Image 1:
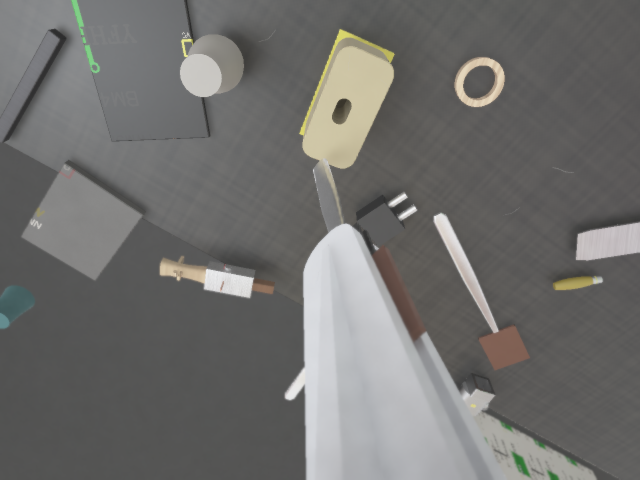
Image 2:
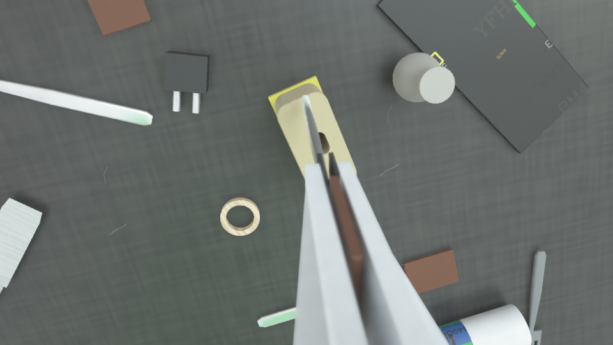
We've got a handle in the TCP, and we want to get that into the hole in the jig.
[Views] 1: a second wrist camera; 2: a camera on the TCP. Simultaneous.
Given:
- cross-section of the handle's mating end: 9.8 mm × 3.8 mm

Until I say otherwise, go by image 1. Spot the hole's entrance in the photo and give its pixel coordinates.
[341, 111]
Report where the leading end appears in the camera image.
[319, 163]
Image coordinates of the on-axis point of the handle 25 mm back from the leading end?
[323, 178]
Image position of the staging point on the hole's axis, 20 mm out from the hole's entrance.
[342, 122]
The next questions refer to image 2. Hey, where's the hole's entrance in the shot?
[321, 143]
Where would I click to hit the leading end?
[304, 101]
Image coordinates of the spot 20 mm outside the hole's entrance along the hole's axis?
[326, 153]
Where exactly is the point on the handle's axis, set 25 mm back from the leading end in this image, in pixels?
[308, 116]
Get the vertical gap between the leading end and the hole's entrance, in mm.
8 mm
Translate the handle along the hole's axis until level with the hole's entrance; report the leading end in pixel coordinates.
[303, 99]
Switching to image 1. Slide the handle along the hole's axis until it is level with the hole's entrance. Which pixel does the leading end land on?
[320, 158]
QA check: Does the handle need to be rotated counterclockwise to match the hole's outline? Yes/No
Yes
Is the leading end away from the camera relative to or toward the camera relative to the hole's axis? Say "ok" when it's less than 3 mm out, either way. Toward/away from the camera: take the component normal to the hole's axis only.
Away
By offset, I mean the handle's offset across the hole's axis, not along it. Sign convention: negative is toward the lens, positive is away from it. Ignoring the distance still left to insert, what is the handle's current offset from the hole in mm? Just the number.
26
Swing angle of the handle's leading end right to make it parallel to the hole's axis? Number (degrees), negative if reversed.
5.9
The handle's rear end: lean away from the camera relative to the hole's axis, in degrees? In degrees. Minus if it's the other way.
-3.9
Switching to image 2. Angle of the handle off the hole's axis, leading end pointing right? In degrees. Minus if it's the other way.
1.4
